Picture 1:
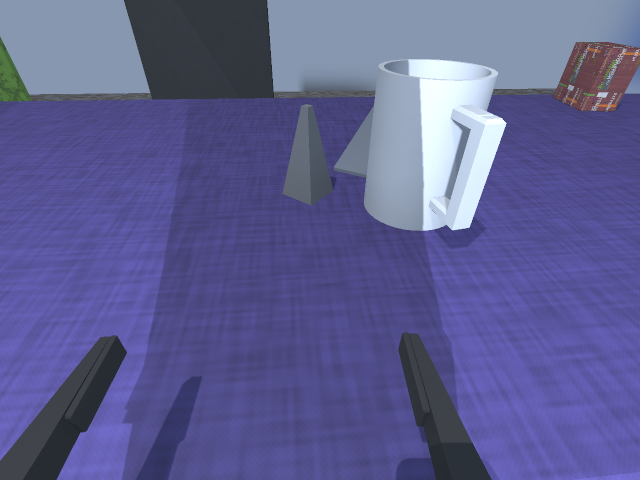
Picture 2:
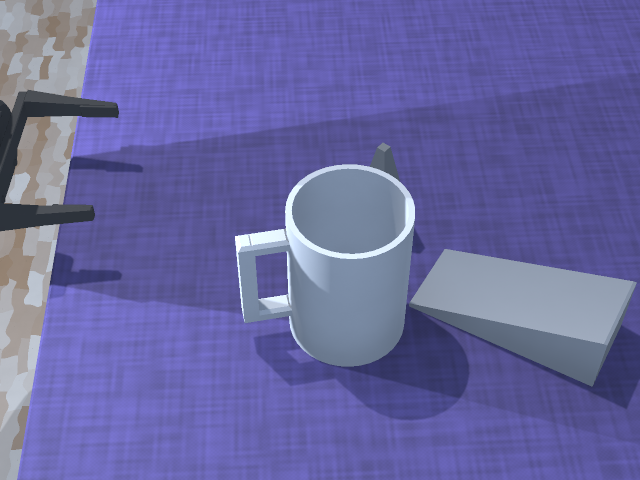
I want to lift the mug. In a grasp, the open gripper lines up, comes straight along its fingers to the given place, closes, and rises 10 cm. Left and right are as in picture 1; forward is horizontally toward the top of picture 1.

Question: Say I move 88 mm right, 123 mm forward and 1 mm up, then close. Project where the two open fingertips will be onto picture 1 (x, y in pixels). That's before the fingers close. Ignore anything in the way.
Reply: (360, 173) and (501, 173)

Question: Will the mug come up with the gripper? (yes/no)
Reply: yes
